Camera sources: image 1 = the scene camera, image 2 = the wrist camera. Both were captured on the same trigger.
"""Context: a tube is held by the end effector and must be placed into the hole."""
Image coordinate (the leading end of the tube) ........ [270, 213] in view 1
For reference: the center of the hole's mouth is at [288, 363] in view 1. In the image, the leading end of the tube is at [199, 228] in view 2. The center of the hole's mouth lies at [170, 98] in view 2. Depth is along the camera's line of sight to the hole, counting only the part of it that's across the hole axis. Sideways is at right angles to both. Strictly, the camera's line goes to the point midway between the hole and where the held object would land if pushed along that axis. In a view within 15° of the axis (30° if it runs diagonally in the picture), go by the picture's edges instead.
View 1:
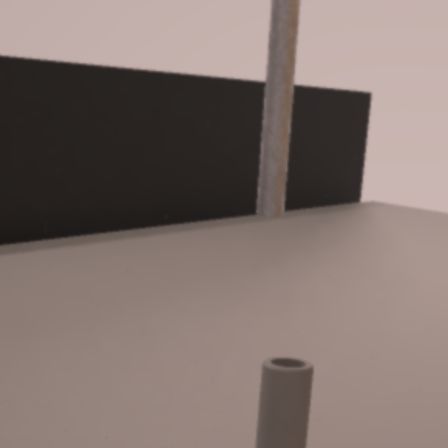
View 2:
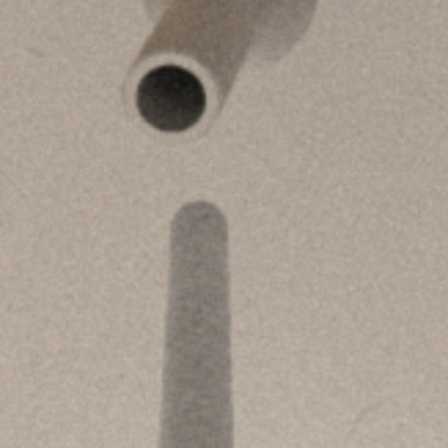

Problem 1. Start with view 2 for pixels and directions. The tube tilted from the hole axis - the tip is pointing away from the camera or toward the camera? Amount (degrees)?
Away, 6°
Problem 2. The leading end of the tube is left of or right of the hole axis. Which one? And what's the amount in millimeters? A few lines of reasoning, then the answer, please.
Tip at [199, 228], hole at [170, 98]
Gap along the axis ≈ 29.2 mm
Pushed straight in, it lands at [239, 131]
Its miss has a component of 75.8 px right
Scale that way ≈ 10.25 px/mm
Offset = 75.8 / 10.25 = 7.4 mm
Final answer: Right, 7.4 mm
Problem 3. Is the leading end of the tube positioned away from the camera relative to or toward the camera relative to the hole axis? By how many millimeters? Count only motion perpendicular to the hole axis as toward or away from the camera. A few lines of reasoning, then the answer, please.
View 2: tip at [199, 228], hole at [170, 98]
View 1: tip at [270, 213], hole at [288, 363]
Let g be the gap along the axis, d the offset away from view 2's camera, and s the offset to the right in view 2
s ≈ 7.4 mm
In view 2 it looks 8.7 mm out along the axis: 0.31 g + 0.95 d - 0.05 s = 8.7
In view 1 it looks 27.0 mm out along the axis: 0.97 g + 0.2 d - 0.16 s = 27.0
Solving: g = 29.0 mm, d = 0.1 mm
Final answer: Away, 0.1 mm
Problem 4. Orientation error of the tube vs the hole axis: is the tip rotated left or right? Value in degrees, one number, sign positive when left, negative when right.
5
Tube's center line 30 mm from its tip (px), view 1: [282, 44]
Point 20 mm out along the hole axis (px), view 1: [297, 261]
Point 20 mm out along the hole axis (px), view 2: [138, 159]
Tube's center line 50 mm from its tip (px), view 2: [196, 433]
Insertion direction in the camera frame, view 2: [0.14, -0.31, 0.94]
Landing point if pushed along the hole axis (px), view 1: [257, 366]
